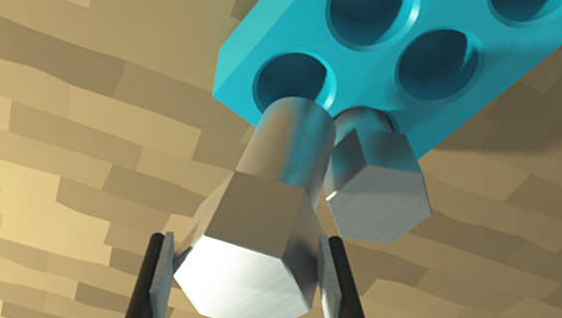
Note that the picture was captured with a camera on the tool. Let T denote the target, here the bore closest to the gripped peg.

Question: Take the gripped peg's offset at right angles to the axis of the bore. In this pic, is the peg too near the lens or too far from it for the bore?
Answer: Too far
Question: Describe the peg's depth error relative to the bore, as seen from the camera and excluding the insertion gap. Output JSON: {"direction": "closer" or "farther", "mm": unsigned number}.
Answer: {"direction": "farther", "mm": 2.4}
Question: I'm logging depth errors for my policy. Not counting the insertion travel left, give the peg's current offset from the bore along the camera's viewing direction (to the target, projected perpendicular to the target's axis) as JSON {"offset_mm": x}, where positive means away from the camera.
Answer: {"offset_mm": 2.4}
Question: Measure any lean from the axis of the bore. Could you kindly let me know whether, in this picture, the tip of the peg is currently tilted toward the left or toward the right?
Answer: The tip is tilted toward the right.
